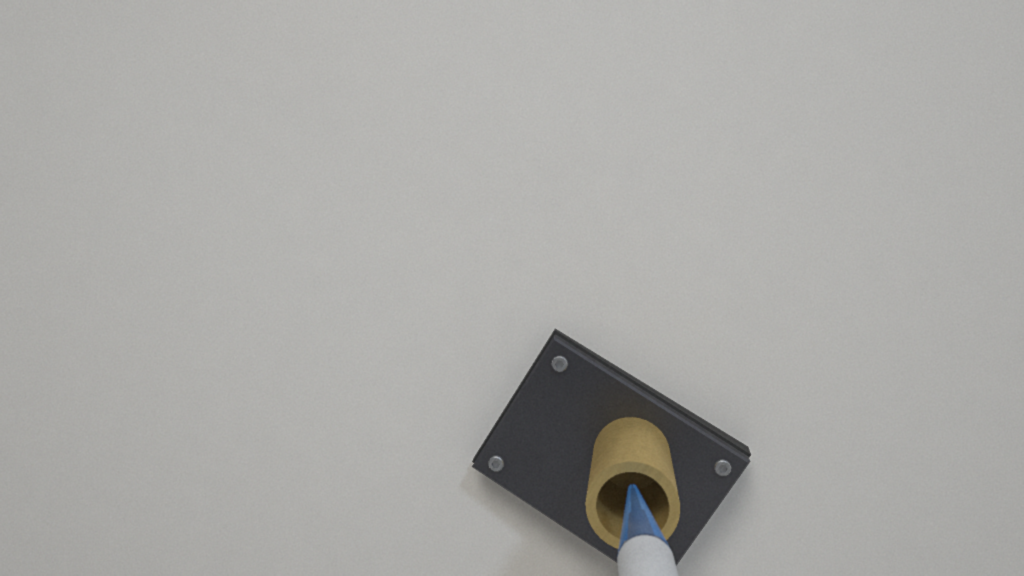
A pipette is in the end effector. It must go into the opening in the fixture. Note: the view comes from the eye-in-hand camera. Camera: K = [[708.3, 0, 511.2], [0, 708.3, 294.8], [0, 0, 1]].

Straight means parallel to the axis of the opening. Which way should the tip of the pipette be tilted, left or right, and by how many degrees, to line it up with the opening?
Right, 3 degrees
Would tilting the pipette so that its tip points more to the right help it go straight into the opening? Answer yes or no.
yes
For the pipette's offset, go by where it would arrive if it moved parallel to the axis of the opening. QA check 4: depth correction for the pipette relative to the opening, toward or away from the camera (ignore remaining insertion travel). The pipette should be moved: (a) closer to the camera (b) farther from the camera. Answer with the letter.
b
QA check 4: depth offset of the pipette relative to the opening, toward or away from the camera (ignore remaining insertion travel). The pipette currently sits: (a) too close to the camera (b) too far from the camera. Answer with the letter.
a
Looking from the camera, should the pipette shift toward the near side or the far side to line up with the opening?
Far side
